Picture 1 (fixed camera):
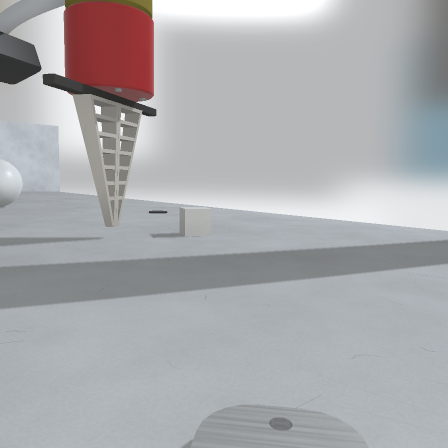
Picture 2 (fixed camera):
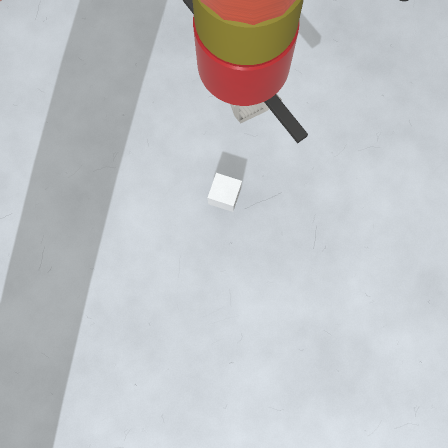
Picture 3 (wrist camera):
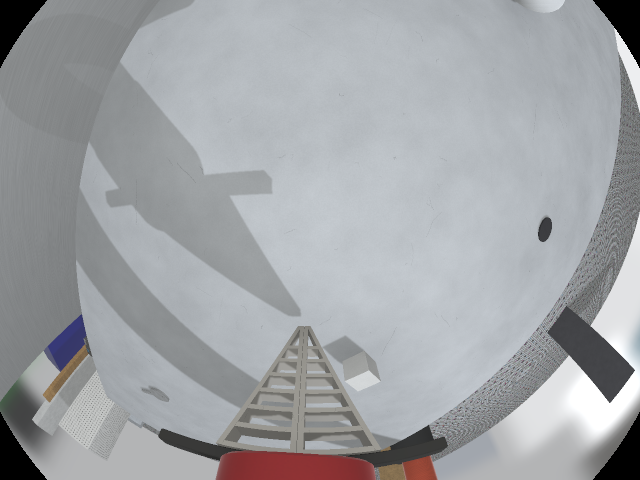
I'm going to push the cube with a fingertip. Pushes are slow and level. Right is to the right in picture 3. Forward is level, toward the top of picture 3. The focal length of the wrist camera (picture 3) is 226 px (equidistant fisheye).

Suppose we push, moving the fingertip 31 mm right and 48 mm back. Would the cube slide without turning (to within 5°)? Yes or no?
No

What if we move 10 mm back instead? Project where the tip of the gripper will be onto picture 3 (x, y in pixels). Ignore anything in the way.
(305, 339)
